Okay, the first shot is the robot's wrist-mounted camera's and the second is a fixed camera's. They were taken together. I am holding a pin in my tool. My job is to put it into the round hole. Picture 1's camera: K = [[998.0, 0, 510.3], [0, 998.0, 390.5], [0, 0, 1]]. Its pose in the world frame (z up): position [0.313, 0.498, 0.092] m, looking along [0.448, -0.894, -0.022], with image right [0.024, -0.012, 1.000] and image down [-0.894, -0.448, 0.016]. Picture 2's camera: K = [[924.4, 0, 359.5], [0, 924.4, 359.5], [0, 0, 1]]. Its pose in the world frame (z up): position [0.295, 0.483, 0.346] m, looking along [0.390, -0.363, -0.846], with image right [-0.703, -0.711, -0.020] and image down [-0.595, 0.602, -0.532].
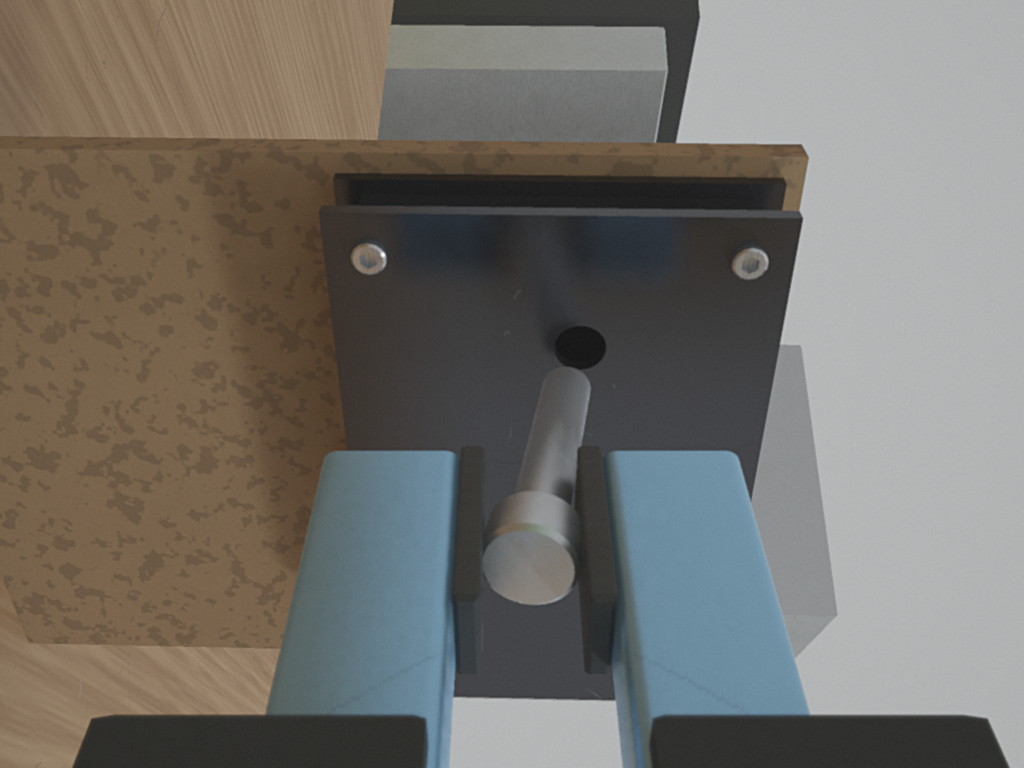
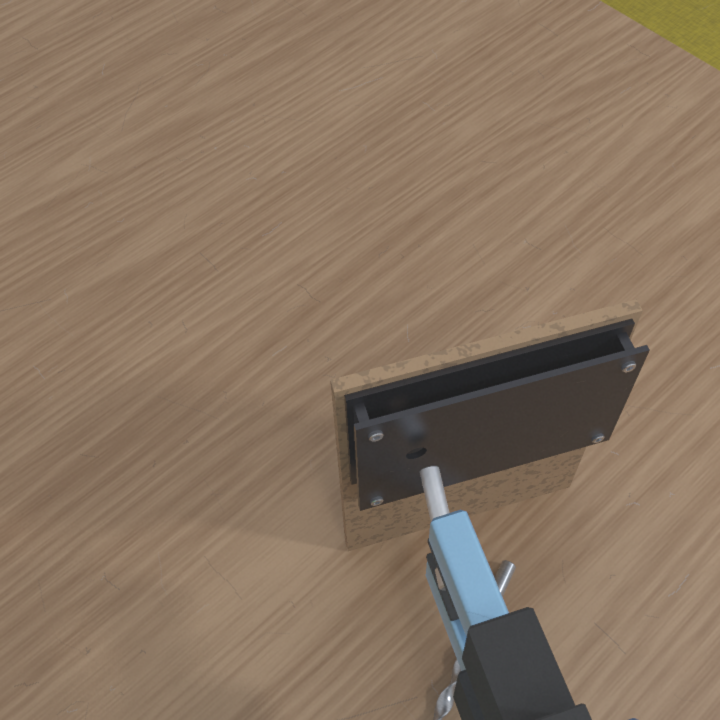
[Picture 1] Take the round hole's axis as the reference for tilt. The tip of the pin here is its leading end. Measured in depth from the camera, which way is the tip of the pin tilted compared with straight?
Away from the camera
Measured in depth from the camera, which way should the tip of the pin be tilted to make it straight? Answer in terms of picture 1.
Toward the camera
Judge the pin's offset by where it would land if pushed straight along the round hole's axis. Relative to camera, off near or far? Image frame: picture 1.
Far
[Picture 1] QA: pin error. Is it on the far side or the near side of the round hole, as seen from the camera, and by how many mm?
Far side, 2.1 mm
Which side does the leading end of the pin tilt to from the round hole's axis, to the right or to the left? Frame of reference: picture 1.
right
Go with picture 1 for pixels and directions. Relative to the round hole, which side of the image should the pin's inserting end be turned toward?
Left
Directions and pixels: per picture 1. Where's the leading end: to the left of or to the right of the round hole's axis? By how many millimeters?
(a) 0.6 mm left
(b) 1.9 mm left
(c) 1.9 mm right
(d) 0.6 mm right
b
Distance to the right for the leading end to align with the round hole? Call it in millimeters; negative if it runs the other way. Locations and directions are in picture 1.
+1.9
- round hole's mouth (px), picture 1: [580, 348]
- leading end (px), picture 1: [566, 387]
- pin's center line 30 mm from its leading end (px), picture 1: [534, 536]
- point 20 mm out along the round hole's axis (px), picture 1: [585, 447]
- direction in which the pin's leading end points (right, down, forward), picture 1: [0.15, -0.48, 0.86]
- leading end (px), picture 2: [429, 470]
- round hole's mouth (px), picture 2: [416, 453]
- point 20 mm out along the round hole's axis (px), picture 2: [438, 513]
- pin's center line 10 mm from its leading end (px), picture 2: [436, 502]
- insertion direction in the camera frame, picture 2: [-0.28, -0.81, 0.52]
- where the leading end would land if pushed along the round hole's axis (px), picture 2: [423, 453]
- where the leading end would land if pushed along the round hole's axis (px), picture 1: [565, 362]
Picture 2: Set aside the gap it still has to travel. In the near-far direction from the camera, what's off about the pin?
It's too far from the camera.
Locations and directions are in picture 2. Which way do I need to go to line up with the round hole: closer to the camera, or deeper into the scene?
Closer to the camera.
